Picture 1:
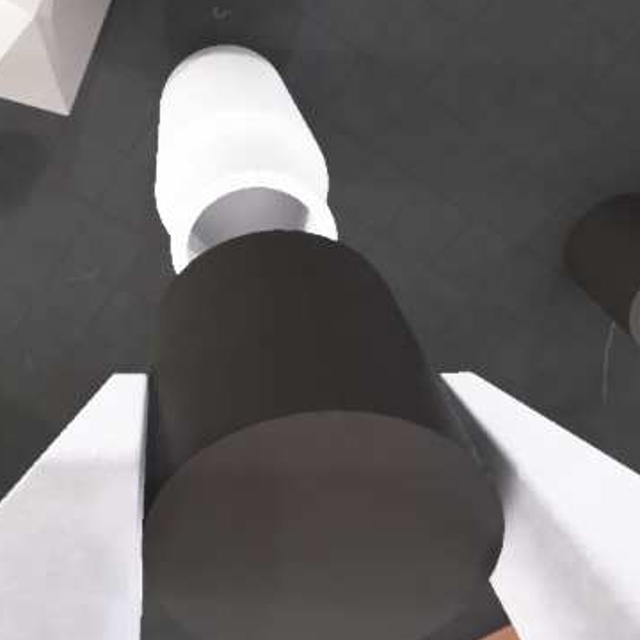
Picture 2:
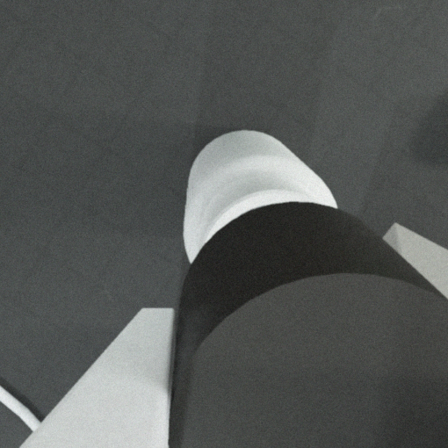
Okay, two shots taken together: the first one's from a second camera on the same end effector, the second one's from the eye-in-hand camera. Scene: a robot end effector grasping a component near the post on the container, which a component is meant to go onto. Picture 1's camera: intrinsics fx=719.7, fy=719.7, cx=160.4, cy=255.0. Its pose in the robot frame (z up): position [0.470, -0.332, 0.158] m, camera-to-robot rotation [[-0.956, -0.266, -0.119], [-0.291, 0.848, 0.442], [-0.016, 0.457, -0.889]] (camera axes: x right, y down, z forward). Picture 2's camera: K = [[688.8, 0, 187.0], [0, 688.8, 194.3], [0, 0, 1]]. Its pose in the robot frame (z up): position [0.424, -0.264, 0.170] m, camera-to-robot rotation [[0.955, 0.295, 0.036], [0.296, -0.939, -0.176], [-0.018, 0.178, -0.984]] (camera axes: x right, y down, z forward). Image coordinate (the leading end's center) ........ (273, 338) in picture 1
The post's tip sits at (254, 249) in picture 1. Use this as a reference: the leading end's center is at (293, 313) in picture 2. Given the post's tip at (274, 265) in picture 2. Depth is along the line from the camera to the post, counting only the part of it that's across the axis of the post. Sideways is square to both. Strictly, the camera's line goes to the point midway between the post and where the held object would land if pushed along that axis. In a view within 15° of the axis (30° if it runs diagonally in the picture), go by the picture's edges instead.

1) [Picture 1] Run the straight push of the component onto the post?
Yes. It's lined up and straight, so slide it straight on.
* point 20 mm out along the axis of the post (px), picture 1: (270, 323)
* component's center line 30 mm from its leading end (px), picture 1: (318, 544)
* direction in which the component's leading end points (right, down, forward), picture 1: [0.02, -0.46, 0.89]
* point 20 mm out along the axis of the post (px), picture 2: (290, 308)
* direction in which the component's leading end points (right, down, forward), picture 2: [0.02, -0.18, 0.98]
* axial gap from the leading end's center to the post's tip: 0.0228 m
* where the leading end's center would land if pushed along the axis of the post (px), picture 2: (274, 263)
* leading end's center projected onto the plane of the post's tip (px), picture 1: (254, 252)
